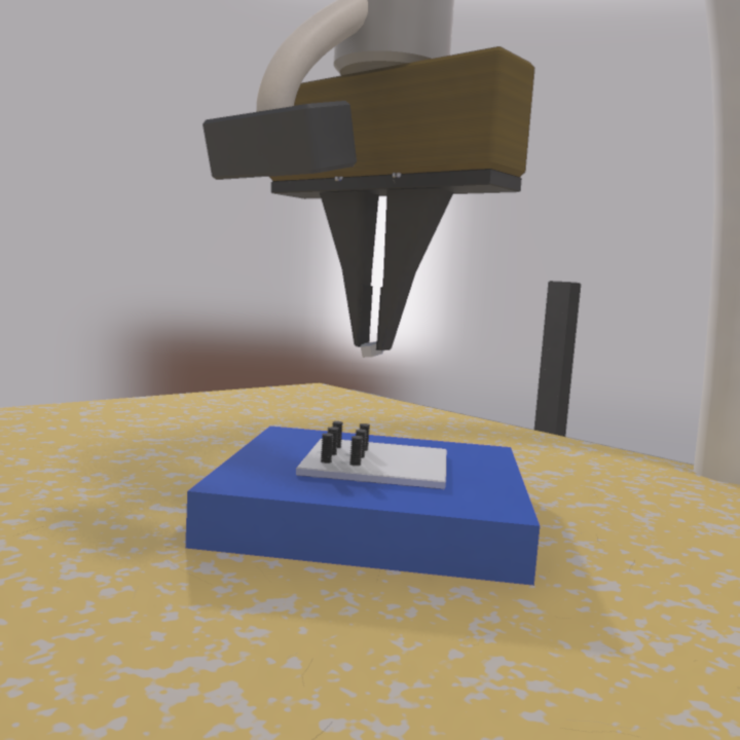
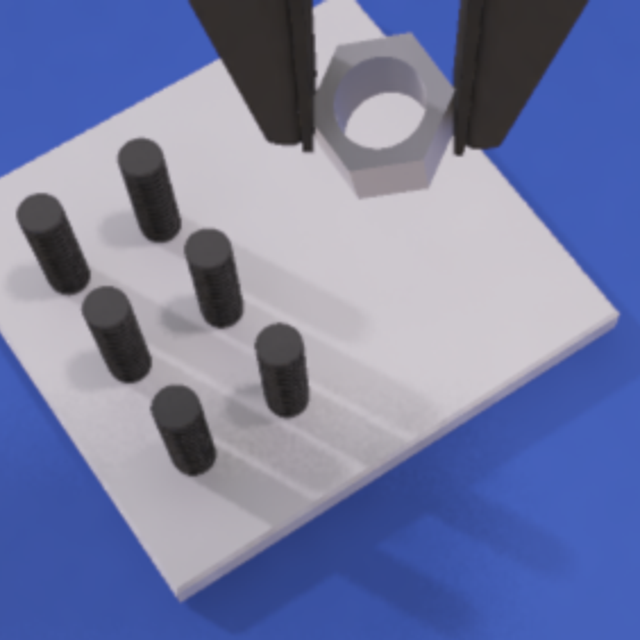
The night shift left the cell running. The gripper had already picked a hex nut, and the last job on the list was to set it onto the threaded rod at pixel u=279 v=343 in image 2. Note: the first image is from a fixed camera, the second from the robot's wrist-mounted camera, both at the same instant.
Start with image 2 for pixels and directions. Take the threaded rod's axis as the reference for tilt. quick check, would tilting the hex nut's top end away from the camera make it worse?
no
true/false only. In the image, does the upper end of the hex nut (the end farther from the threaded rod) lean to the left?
true
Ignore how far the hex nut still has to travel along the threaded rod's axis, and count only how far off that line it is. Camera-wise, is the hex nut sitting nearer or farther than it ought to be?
nearer
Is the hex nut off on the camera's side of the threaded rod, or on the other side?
the camera's side
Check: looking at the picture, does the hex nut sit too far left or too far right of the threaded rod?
Too far right
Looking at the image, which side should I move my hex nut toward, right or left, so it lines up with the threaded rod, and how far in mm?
Left, 11.7 mm
